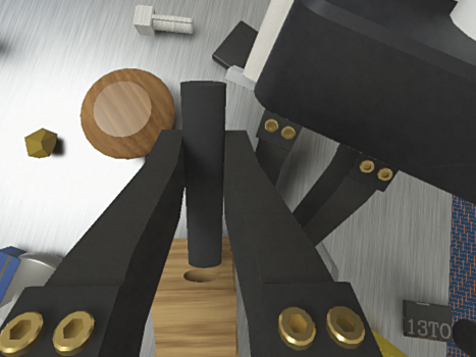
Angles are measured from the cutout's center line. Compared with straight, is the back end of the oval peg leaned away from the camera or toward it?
Toward the camera
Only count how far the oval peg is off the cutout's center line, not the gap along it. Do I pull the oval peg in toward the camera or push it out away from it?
Pull it in toward the camera, 4 mm.
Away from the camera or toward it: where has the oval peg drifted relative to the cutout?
Away from it
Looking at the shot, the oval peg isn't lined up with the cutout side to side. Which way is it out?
Right
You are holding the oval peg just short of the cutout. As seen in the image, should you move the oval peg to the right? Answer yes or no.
No
